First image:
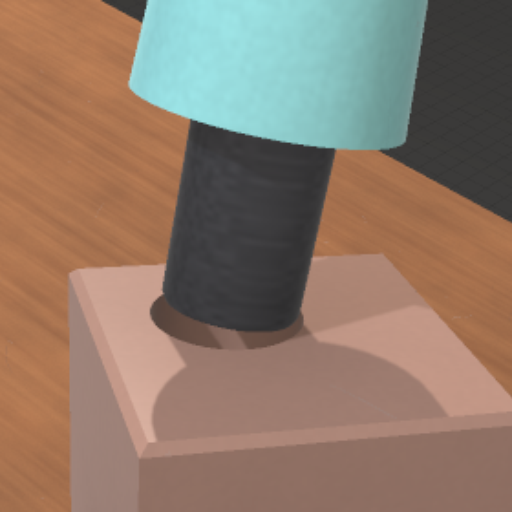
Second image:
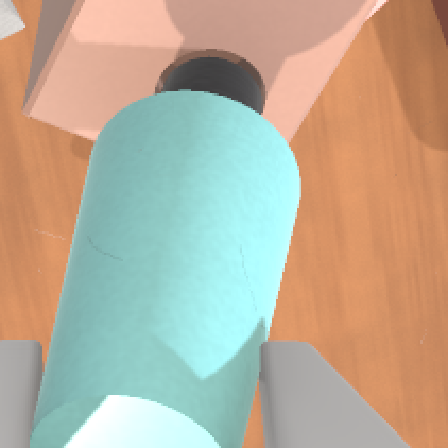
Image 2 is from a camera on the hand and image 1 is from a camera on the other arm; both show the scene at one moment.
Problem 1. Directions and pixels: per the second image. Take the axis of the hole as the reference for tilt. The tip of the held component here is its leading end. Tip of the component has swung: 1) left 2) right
2
